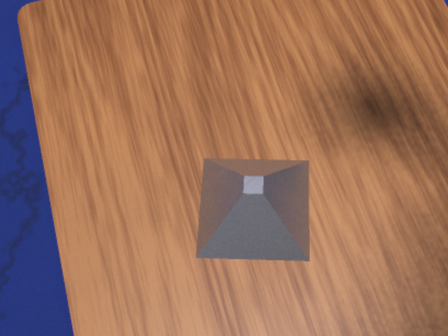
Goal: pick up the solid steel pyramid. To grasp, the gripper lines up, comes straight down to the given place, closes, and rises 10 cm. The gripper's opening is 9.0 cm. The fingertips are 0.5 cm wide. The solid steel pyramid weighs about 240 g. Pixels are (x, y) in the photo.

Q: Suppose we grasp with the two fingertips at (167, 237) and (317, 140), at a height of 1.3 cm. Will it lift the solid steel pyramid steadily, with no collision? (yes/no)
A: no
